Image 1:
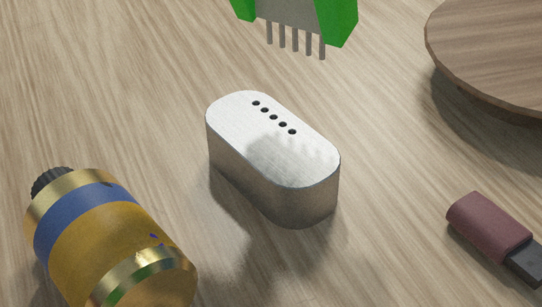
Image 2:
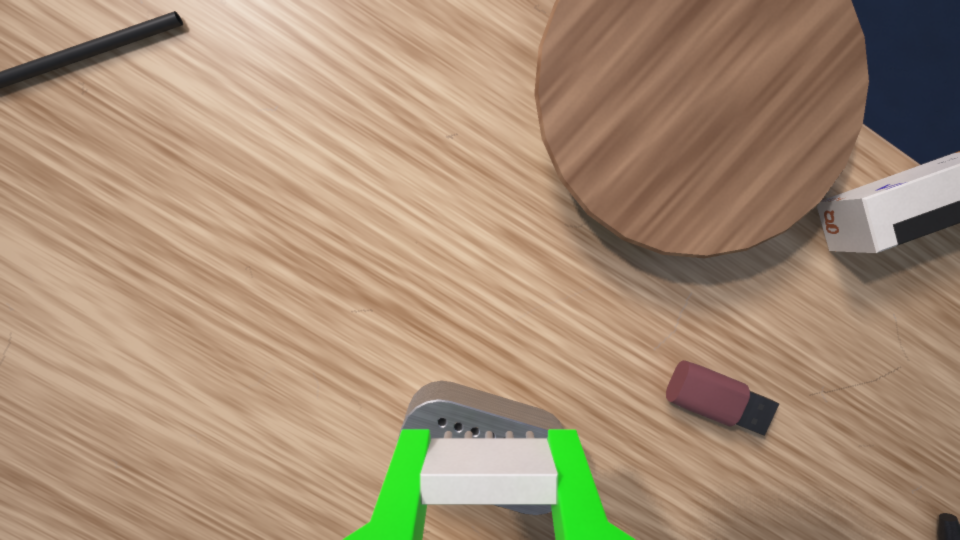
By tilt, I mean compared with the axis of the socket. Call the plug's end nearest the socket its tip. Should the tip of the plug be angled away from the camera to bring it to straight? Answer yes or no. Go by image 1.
yes
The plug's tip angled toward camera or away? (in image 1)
toward
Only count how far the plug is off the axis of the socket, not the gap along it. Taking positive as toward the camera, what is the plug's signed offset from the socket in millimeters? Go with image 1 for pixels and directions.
-6 mm
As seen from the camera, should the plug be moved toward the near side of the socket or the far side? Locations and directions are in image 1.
near
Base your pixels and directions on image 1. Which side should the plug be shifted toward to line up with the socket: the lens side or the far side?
the lens side
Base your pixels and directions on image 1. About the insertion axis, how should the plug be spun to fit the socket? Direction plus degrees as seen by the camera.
CW 18°
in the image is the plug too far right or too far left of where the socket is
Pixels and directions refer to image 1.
too far right
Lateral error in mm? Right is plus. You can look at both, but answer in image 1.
7 mm
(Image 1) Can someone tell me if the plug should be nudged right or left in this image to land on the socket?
It should be nudged left.
